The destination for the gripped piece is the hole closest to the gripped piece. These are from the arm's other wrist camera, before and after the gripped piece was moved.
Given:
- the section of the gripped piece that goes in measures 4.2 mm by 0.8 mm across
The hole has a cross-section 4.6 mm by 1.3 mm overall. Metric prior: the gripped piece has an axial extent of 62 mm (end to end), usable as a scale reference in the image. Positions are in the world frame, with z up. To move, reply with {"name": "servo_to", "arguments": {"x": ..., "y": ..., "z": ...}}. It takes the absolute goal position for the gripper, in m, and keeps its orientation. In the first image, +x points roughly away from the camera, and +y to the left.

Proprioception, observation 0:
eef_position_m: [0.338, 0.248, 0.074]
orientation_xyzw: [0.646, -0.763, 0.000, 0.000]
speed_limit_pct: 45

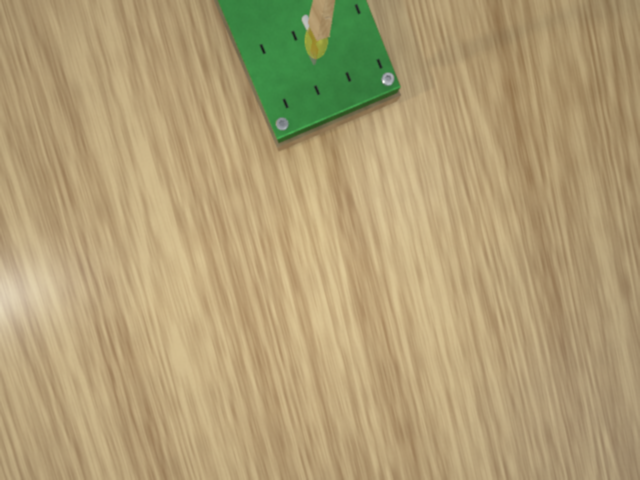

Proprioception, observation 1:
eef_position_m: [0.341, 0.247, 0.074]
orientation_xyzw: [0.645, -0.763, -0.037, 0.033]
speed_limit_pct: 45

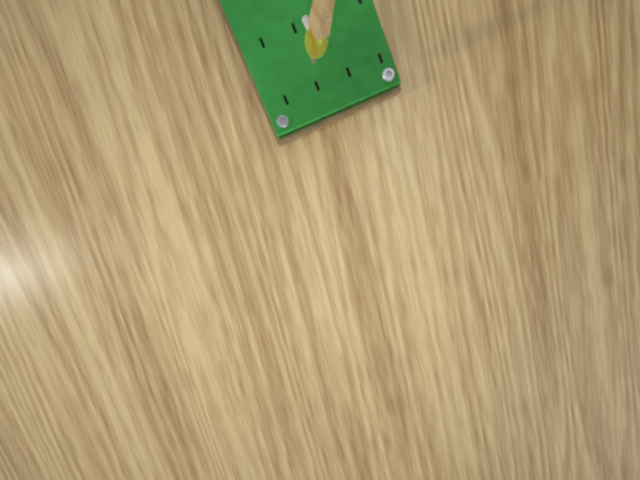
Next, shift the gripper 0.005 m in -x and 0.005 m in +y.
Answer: {"name": "servo_to", "arguments": {"x": 0.336, "y": 0.252, "z": 0.074}}
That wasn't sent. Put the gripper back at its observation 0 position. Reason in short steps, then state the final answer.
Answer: Now at [0.341, 0.247, 0.074]
Move by [-0.003, 0.001, 0.000]
x: 0.341 - 0.003 = 0.338
y: 0.247 + 0.001 = 0.248
z: 0.074 + 0.000 = 0.074
Answer: {"name": "servo_to", "arguments": {"x": 0.338, "y": 0.248, "z": 0.074}}
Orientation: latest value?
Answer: [0.645, -0.763, -0.037, 0.033]
